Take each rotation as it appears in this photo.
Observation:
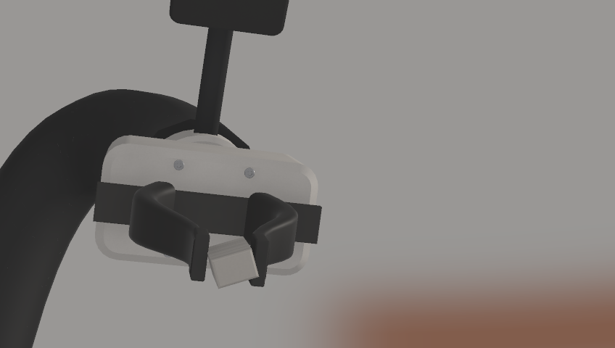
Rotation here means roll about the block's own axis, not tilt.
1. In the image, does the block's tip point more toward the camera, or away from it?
toward
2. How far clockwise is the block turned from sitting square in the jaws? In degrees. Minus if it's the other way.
-22
